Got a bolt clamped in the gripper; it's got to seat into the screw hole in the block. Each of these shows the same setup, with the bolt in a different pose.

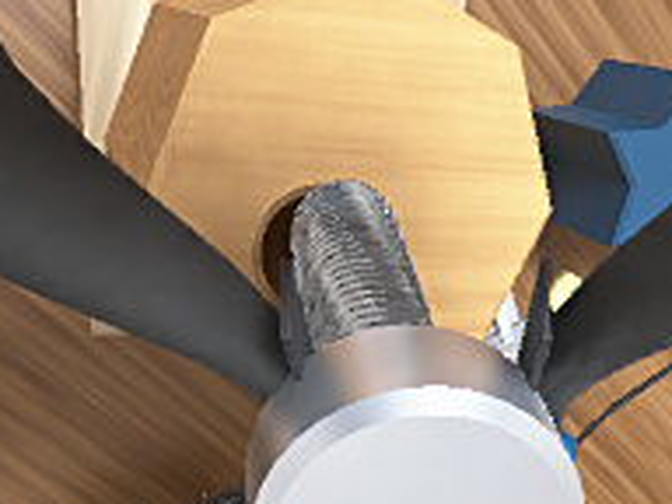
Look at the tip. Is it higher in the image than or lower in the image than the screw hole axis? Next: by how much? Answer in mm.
4.4 mm higher
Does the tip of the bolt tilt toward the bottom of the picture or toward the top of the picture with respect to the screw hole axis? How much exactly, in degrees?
7° up
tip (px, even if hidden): (344, 232)
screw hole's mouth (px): (318, 256)
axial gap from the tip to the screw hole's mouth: 2.3 mm

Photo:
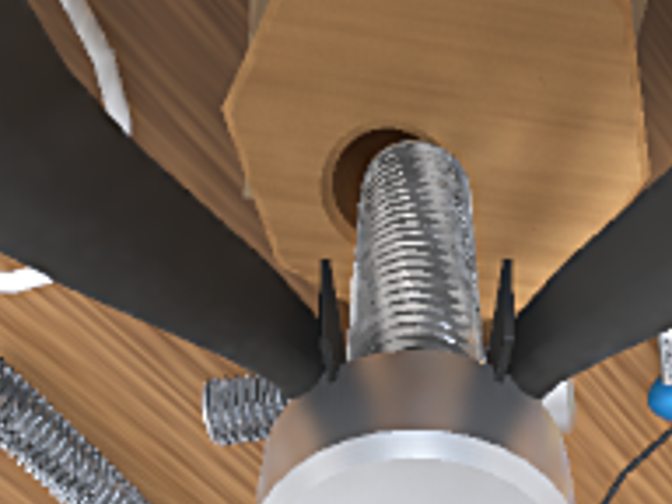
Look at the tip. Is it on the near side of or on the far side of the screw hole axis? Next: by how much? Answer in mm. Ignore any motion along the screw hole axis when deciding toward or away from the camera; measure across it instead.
3.1 mm to the near side
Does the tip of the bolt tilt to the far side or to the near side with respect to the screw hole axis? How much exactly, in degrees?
1° to the near side
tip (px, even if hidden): (415, 192)
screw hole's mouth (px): (388, 190)
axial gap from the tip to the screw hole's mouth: 7.4 mm

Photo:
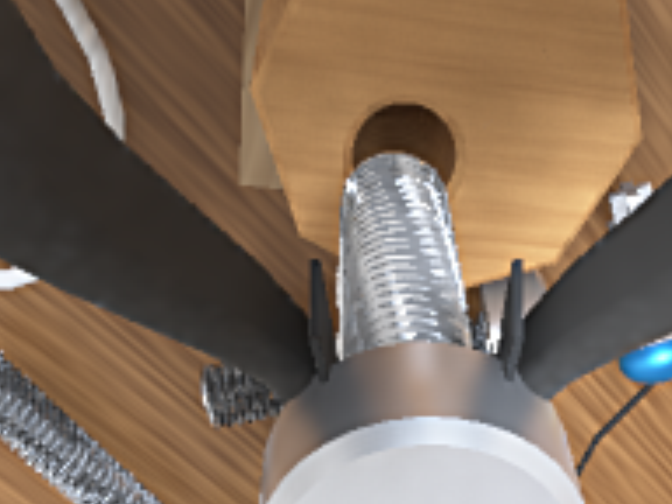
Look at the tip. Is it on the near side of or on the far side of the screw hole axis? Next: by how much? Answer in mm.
2.6 mm to the near side
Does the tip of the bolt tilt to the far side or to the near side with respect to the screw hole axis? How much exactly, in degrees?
0°
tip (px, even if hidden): (393, 204)
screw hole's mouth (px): (404, 161)
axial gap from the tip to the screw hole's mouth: 28.0 mm

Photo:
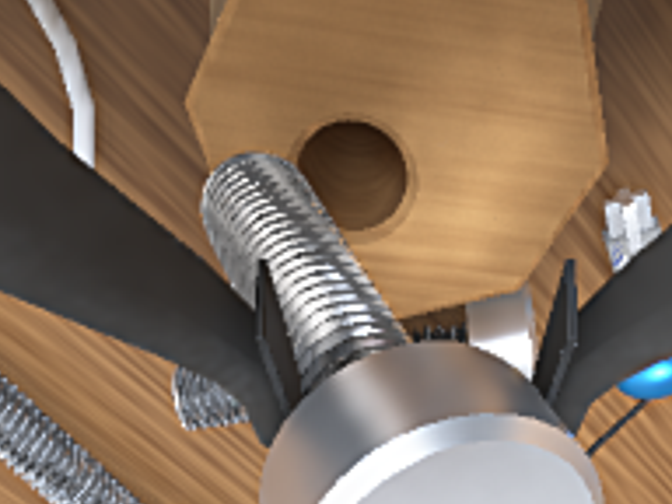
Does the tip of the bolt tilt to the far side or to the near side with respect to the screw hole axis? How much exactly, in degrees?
5° to the far side
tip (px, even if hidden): (254, 204)
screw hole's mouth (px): (351, 181)
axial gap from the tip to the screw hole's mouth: 14.9 mm

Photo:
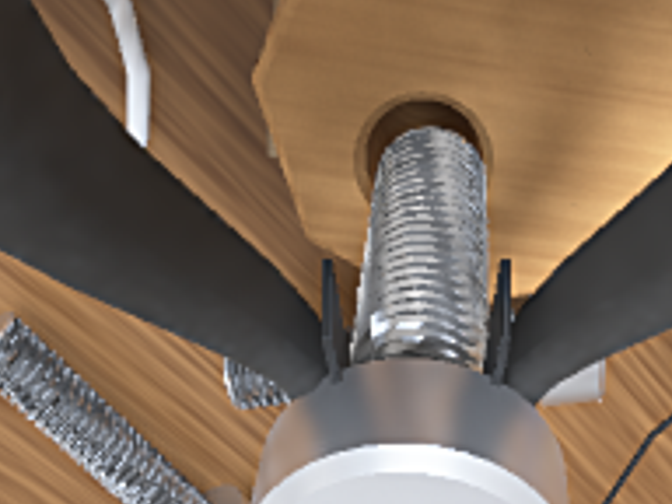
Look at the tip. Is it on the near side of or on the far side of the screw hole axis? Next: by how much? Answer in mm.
1.2 mm to the far side
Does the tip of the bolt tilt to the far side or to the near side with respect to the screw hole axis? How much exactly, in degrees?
0°
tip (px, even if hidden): (431, 179)
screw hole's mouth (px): (423, 164)
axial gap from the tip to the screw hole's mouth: 3.3 mm

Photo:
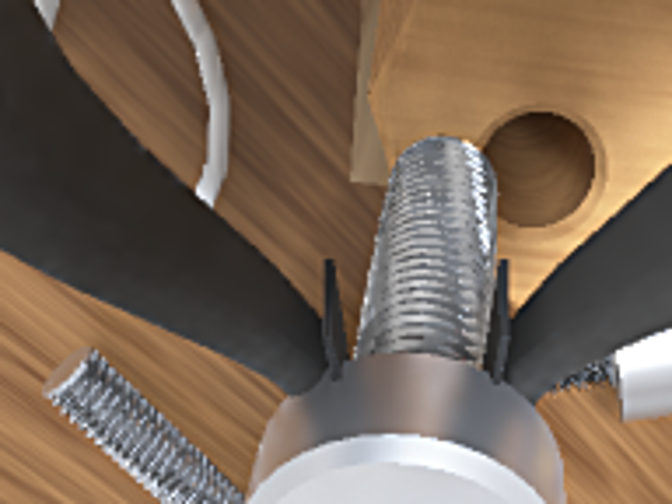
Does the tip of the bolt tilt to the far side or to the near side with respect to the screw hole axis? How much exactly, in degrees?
0°
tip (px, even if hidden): (442, 188)
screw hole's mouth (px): (536, 176)
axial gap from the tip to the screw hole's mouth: 2.5 mm

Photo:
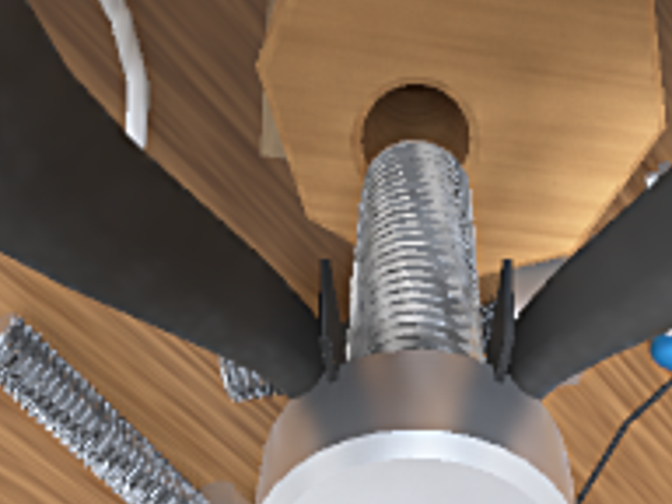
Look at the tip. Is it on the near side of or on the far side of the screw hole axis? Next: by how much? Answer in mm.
0.0 mm
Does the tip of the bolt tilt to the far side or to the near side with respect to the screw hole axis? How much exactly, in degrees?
0°
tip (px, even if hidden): (415, 192)
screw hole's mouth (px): (415, 145)
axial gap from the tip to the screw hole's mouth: 22.0 mm
